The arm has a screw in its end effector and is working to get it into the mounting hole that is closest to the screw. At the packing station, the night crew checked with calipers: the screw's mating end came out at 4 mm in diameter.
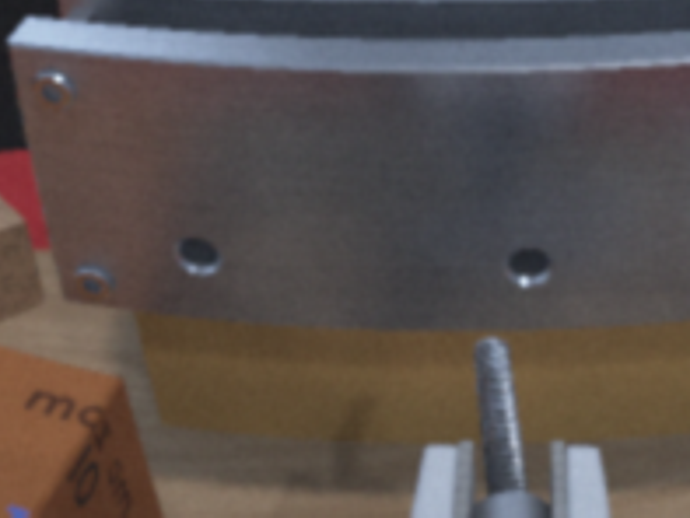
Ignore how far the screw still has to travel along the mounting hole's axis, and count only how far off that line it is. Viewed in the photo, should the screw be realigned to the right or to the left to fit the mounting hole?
Right

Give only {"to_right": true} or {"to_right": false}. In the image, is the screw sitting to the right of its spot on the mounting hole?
{"to_right": false}

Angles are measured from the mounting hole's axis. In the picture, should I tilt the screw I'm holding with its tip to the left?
No
